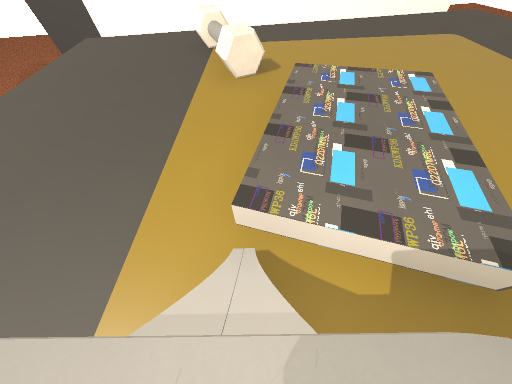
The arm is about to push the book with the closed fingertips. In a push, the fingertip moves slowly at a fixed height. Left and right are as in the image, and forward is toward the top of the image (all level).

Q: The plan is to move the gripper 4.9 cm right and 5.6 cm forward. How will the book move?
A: It slides along with almost no turn.
